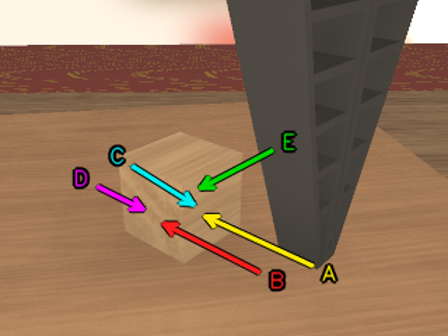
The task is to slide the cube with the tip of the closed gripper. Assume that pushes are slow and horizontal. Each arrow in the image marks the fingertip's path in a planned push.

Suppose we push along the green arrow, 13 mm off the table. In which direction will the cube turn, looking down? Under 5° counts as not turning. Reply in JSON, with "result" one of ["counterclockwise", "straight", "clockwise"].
{"result": "straight"}
